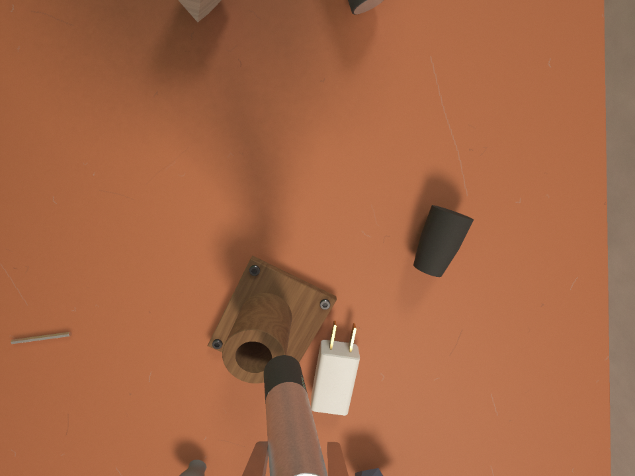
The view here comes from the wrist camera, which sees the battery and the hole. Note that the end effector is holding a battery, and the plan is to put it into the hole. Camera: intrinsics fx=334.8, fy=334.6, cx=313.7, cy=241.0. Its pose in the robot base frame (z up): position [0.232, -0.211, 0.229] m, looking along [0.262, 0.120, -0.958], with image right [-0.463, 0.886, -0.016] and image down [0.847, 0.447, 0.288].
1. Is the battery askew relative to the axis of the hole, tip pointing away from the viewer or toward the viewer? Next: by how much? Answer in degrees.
away, 6 degrees
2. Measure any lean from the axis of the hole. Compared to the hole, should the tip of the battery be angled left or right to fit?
Right.
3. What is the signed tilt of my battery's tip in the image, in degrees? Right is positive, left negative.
-10°
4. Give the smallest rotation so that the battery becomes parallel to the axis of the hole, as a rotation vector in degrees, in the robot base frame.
[8, 9, 0]
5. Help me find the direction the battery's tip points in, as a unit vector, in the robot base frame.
[0.15, -0.15, -0.98]
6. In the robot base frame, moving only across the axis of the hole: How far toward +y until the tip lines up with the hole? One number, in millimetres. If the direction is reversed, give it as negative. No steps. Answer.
-14
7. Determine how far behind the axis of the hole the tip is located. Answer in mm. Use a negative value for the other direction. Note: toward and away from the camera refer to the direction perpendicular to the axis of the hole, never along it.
-4
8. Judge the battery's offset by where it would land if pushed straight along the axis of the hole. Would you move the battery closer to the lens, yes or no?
No
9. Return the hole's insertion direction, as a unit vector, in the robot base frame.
[0.00, 0.00, -1.00]
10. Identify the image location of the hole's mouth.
[253, 357]
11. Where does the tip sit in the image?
[282, 371]
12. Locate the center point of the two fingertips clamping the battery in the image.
[298, 445]
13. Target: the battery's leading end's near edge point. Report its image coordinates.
[286, 354]
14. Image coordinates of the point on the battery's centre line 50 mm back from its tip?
[295, 457]
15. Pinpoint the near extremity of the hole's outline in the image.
[257, 341]
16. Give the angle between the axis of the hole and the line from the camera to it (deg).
37 degrees
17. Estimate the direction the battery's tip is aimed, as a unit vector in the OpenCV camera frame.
[-0.18, -0.22, 0.96]
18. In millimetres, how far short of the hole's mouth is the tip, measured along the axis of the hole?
11 mm
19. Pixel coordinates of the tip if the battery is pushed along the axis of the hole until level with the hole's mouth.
[284, 357]
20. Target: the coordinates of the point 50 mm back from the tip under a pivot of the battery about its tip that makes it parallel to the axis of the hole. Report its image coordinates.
[267, 467]
